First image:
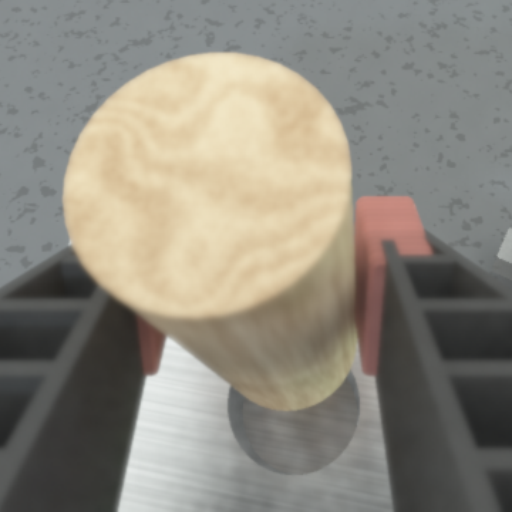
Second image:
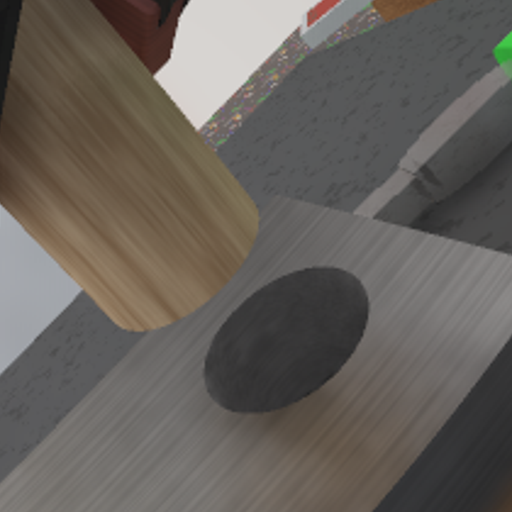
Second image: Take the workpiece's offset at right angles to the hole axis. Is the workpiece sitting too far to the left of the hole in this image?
Yes
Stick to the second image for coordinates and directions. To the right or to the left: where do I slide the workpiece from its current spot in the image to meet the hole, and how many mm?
To the right, 4.1 mm
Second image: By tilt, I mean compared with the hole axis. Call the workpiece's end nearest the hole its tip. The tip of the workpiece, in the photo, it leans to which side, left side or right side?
right
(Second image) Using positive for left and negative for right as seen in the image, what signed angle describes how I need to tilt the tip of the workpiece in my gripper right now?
2°
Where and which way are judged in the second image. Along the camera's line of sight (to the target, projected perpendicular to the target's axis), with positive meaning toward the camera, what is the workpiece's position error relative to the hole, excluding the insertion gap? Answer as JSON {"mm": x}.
{"mm": -7.8}
